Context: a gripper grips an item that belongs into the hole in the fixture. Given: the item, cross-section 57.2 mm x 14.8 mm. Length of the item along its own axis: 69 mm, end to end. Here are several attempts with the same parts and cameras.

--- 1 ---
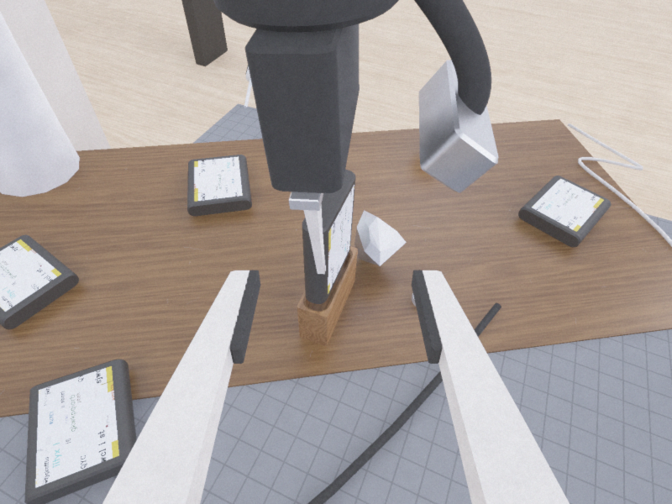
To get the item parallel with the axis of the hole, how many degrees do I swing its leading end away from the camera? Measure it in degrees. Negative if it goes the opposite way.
0
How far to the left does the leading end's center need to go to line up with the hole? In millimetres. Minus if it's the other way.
-0.2
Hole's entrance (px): x=329, y=276

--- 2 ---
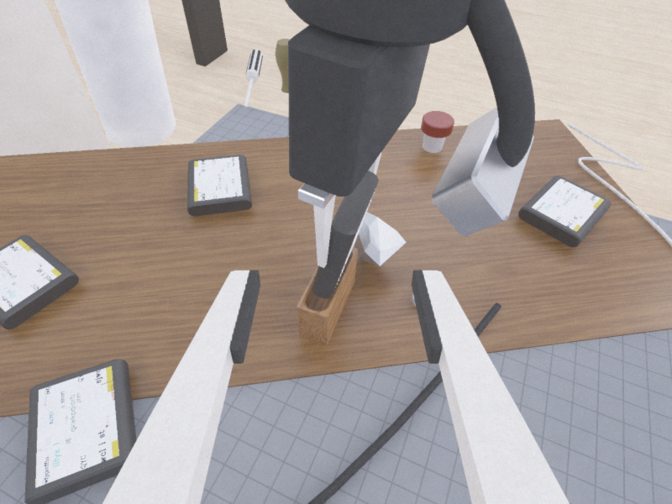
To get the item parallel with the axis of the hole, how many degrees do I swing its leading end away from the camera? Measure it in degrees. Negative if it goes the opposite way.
-2
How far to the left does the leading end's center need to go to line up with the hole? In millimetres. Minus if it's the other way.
+2.7
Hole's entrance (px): x=329, y=276

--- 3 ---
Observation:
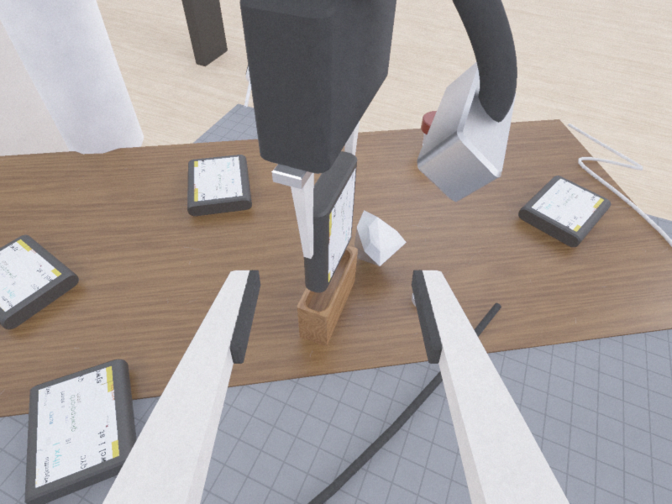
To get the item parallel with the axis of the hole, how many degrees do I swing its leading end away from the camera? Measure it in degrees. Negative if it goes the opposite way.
0
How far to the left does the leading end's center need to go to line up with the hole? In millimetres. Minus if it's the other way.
0.0
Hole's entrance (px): x=329, y=276
